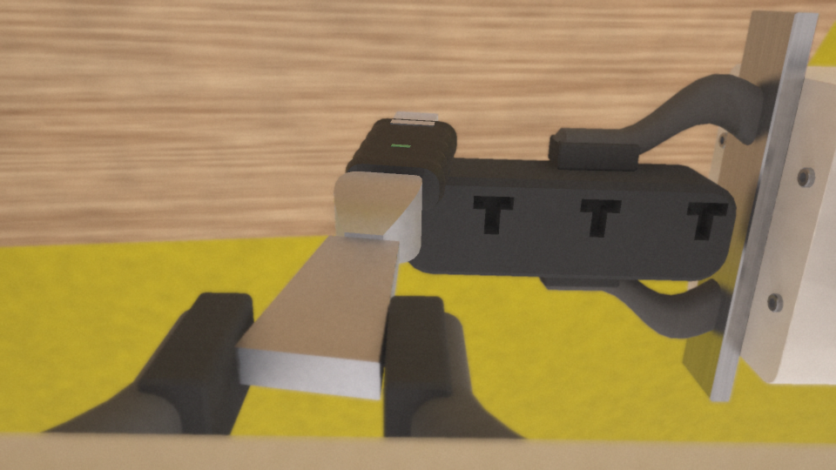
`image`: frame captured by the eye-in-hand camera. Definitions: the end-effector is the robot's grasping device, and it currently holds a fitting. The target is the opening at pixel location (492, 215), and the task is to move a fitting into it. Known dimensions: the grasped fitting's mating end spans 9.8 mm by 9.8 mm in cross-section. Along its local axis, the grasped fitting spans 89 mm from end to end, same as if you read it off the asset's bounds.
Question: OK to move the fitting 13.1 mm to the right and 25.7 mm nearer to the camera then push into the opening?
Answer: No. That move goes the wrong way. Tilt the fitting's back end 11 degrees to the right and 5 degrees nearer to the camera, pivoting on its tip. Shift the fitting 13.1 mm to the right and 25.7 mm further from the camera. Then guide it straight in.
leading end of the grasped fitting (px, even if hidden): [417, 131]
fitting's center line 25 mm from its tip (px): [399, 170]
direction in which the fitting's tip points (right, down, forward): [0.15, -0.46, 0.88]
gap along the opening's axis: 1.0 mm
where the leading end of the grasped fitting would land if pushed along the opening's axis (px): [417, 130]
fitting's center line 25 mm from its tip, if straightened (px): [418, 156]
